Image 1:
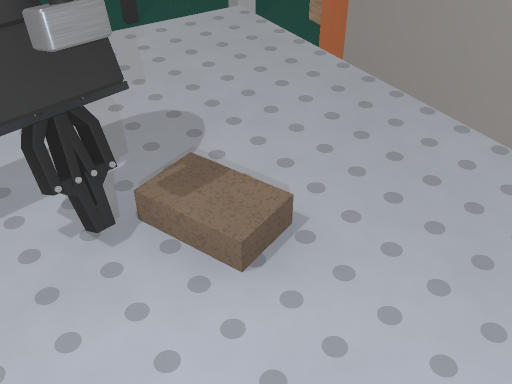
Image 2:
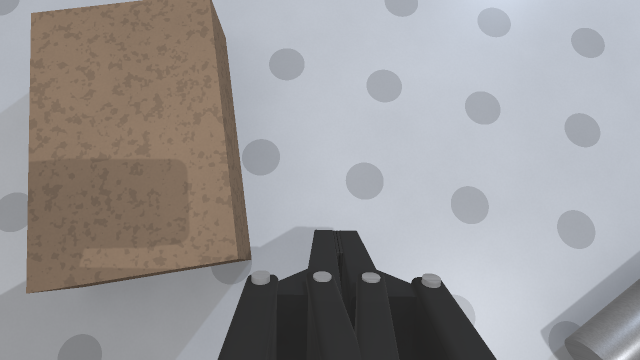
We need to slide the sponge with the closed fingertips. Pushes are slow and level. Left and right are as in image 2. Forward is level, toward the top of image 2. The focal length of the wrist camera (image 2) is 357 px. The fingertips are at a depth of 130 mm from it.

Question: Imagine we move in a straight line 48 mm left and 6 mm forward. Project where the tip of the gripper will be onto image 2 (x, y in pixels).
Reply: [201, 242]

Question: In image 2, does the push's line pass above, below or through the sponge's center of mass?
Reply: Below it

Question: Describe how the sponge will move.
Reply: It slides, and turns clockwise by about 15° (seen from above).
